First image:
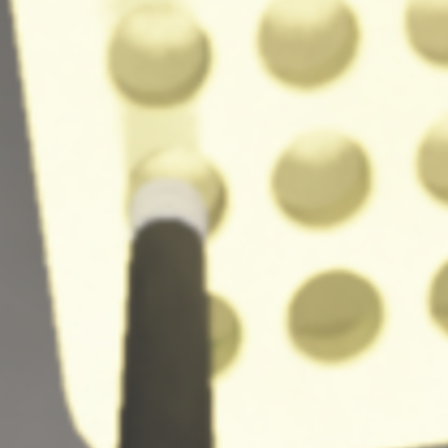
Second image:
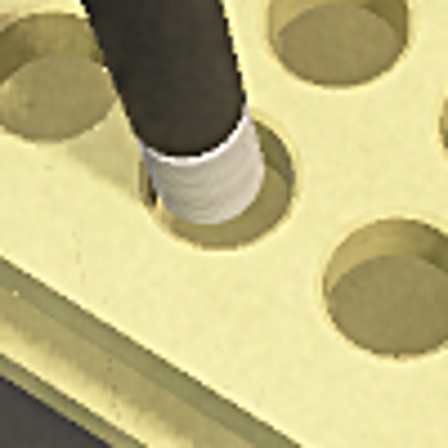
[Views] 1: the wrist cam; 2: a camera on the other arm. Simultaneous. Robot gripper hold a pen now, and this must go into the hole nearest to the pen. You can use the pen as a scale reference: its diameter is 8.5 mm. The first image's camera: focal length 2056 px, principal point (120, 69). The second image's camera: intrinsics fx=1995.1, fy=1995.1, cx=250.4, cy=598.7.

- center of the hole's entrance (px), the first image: (177, 202)
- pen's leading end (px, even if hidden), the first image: (167, 211)
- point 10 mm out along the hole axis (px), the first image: (188, 234)
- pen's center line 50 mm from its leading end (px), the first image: (166, 407)
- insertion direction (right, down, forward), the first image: [-0.08, -0.28, 0.96]
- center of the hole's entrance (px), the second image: (220, 175)
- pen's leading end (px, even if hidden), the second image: (209, 176)
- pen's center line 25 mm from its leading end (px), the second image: (160, 23)
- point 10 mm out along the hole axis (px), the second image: (214, 111)
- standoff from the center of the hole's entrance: 2.2 mm
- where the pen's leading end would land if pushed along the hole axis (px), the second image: (211, 189)
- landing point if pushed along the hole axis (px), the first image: (165, 204)
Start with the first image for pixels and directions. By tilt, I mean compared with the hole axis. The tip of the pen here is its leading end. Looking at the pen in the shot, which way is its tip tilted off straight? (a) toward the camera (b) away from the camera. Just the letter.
b
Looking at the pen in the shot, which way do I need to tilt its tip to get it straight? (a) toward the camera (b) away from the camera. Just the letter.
a
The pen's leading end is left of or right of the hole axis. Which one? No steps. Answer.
left
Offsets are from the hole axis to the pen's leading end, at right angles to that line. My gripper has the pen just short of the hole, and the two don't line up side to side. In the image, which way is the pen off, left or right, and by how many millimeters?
Left, 1.4 mm
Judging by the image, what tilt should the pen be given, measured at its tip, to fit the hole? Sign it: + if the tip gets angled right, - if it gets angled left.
-6°
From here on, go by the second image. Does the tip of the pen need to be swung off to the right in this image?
No.
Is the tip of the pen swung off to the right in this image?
Yes.
